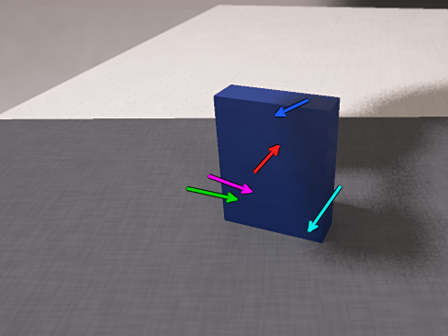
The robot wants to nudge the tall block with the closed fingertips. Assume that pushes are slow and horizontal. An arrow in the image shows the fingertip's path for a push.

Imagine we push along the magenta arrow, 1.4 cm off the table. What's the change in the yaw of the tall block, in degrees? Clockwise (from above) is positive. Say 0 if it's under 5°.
0
